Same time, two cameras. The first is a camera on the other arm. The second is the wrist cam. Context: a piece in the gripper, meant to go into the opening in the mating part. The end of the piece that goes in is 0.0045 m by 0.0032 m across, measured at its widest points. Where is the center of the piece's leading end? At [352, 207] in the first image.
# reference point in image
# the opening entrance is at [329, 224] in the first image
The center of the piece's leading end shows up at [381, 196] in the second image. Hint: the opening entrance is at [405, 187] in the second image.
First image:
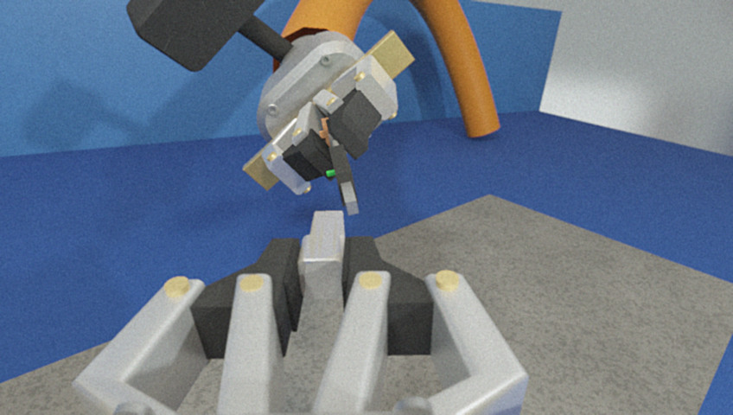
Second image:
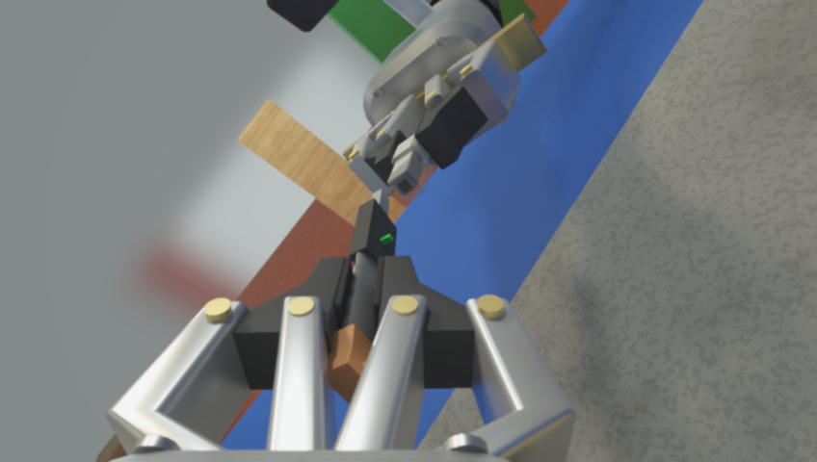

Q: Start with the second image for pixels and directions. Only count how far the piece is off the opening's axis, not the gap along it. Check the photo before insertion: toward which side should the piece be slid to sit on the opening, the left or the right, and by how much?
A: The right, 5.9 mm
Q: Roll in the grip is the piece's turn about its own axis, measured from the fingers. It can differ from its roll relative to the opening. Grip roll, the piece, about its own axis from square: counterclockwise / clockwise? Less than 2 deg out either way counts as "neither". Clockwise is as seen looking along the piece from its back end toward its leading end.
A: counterclockwise
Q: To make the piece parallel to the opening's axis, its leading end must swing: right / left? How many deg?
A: right, 7 deg
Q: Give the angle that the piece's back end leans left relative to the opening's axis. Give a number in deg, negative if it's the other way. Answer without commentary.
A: -7
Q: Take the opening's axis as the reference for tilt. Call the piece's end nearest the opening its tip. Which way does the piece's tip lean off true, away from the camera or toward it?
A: Away
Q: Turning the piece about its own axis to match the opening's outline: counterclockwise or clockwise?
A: counterclockwise
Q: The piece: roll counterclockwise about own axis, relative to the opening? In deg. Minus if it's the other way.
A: -8
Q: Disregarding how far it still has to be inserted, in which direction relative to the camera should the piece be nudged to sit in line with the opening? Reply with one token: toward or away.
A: toward
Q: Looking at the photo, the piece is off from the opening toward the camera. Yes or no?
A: No
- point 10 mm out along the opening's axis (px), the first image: [332, 206]
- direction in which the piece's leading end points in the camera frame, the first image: [0.16, 0.46, -0.87]
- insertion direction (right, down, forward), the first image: [0.00, 0.51, -0.86]
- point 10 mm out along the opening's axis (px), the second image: [399, 205]
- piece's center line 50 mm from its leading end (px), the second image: [365, 305]
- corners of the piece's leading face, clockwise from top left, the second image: [373, 193], [381, 188], [389, 199], [381, 204]
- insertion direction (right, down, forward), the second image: [0.17, -0.58, 0.80]
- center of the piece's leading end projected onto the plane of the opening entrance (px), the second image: [384, 190]
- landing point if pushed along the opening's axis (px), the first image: [351, 214]
